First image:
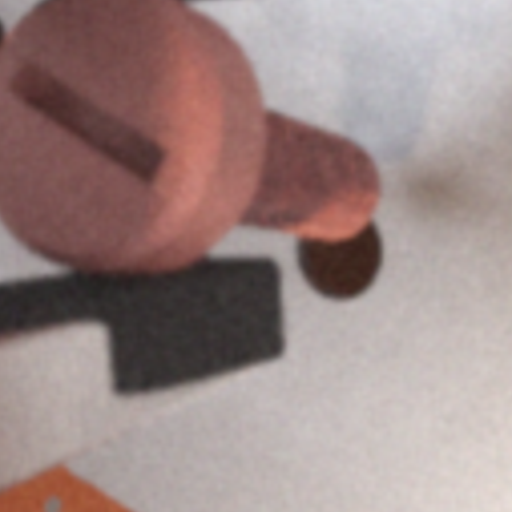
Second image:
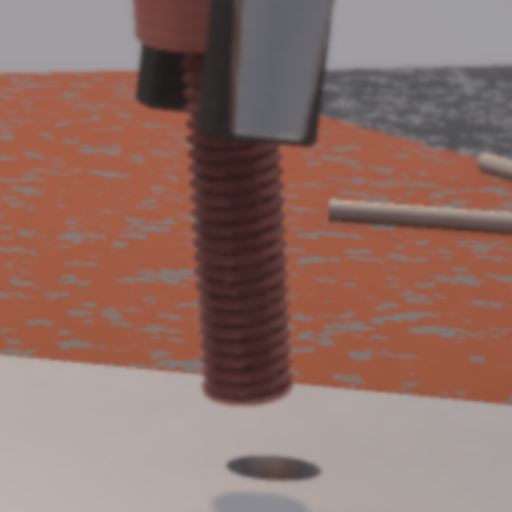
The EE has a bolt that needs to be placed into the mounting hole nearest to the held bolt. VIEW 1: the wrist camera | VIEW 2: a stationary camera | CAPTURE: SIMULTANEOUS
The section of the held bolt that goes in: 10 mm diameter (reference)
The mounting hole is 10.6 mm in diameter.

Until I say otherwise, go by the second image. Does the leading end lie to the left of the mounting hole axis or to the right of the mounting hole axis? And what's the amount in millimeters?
Left, 3.3 mm

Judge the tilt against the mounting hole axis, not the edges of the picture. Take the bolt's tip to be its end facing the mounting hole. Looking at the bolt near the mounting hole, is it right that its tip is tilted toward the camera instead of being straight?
No

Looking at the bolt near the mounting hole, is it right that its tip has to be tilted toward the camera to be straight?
Yes

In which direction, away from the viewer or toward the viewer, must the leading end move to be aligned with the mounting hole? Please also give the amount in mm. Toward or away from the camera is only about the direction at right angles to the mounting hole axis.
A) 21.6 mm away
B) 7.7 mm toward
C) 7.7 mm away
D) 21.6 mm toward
C

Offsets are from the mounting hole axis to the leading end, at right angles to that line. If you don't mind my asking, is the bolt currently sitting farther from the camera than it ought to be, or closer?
closer

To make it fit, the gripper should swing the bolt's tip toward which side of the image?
Left
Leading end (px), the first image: (335, 188)
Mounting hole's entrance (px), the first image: (338, 250)
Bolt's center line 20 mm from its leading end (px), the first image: (252, 166)
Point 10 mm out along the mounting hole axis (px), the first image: (291, 255)
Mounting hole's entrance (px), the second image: (273, 468)
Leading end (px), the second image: (247, 391)
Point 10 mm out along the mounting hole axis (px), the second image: (279, 379)
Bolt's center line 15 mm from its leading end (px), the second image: (240, 256)
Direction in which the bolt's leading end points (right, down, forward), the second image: [0.05, 0.95, 0.31]
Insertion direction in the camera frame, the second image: [-0.06, 0.98, 0.19]
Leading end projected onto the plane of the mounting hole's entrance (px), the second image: (241, 485)
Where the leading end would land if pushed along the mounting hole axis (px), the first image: (382, 187)
